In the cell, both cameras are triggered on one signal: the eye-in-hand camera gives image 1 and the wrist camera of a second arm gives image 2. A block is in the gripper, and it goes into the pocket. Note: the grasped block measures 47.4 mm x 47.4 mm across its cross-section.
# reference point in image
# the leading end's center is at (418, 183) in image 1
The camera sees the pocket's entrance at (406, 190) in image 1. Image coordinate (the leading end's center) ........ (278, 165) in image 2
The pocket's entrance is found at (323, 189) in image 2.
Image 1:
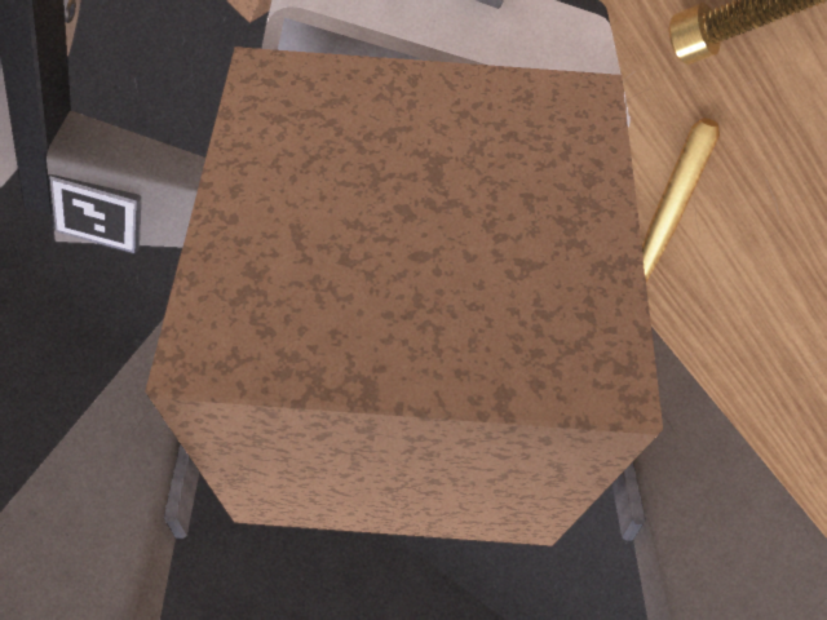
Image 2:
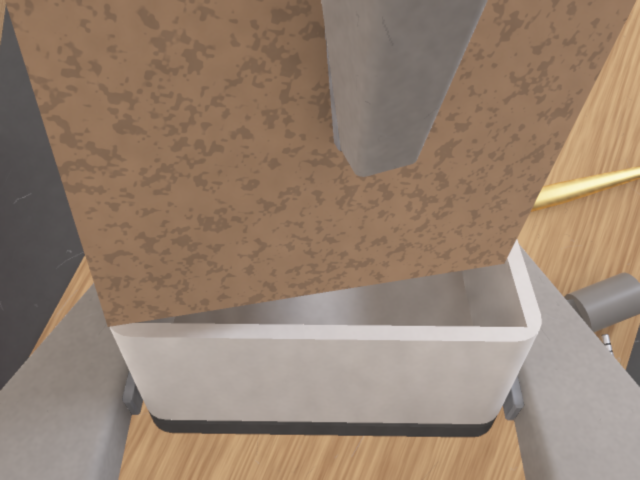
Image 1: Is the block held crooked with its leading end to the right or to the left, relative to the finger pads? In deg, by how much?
Right, 3°
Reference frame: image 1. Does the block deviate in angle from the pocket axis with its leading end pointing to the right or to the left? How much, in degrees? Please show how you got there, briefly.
Leading end at (418, 183)
30 mm back along its center line: (406, 363)
If it were straight, that would be at (413, 353)
The difference has a component of 6.8 px to the left
At about 7.77 px/mm, that's 6.8 / 7.77 = 0.9 mm
Its back end leans asin(0.9 / 30) = 2° that way, so its leading end points to the right
So: Right, 2°
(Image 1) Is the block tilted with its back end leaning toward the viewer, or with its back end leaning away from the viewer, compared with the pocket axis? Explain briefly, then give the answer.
Leading end at (418, 183)
30 mm back along its center line: (406, 363)
If it were straight, that would be at (413, 353)
The difference has a component of 10.2 px away from the viewer
At about 4.0 px/mm, that's 10.2 / 4.0 = 2.6 mm
Its back end leans asin(2.6 / 30) = 5° that way, so its leading end points toward the viewer
So: Away
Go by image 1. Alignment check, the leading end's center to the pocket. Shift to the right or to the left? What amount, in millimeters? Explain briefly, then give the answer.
Leading end at (418, 183), pocket at (406, 190)
Gap along the axis ≈ 4.6 mm
Pushed straight in, it lands at (419, 162)
Its miss has a component of 12.0 px to the right
Scale that way ≈ 6.35 px/mm
Offset = 12.0 / 6.35 = 1.9 mm
So: Left, 1.9 mm
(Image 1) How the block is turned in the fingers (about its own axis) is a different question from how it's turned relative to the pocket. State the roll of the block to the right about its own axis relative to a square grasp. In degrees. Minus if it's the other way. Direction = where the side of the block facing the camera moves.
2
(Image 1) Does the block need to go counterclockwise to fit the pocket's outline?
No
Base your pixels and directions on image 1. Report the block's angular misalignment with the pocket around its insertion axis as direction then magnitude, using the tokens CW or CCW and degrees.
CCW 16
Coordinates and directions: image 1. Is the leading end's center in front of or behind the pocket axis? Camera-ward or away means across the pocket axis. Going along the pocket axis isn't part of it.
In front
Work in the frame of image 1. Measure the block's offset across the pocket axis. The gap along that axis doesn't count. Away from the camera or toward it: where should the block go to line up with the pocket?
Away from it
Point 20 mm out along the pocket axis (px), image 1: (401, 290)
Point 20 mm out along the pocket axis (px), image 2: (324, 67)
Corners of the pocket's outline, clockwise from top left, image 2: (188, 98), (461, 99), (527, 327), (120, 322)
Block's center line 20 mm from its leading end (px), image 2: (285, 32)
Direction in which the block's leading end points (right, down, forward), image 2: [-0.08, 0.68, 0.73]
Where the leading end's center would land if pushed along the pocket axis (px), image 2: (280, 189)
